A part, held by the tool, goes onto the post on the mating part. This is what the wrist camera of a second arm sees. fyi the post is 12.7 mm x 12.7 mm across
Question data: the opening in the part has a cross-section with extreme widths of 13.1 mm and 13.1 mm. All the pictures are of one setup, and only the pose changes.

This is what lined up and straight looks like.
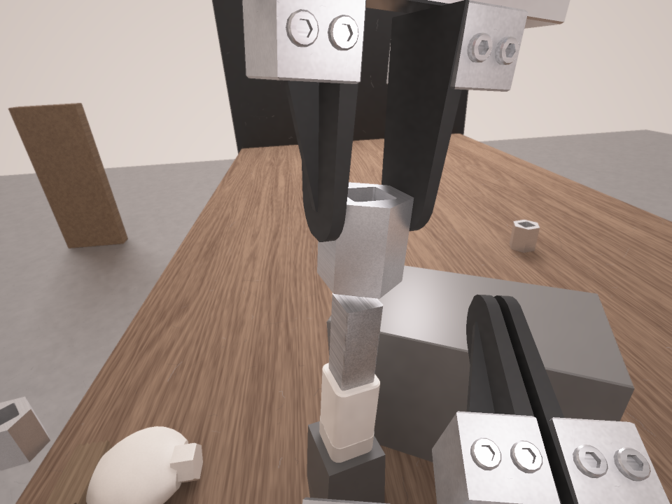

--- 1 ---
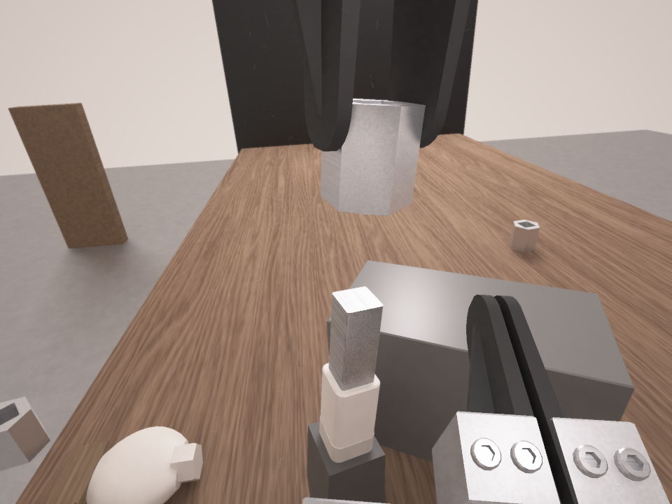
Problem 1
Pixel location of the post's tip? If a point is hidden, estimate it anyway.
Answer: (357, 299)

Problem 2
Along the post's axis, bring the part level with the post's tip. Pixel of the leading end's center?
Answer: (357, 294)

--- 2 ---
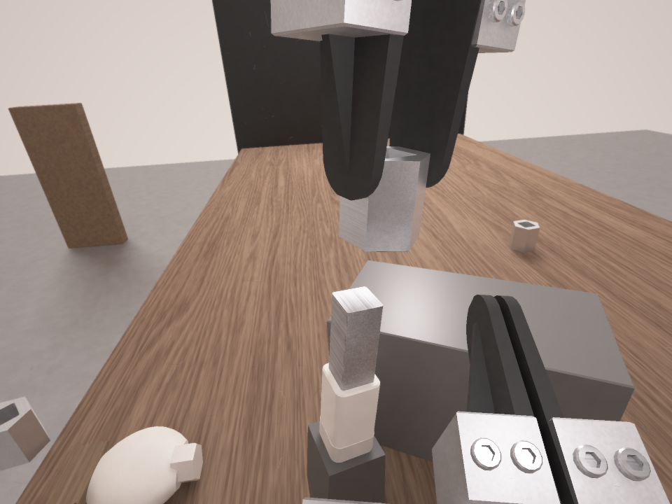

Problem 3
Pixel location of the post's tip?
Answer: (357, 299)

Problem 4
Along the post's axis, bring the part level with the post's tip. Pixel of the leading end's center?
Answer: (374, 284)
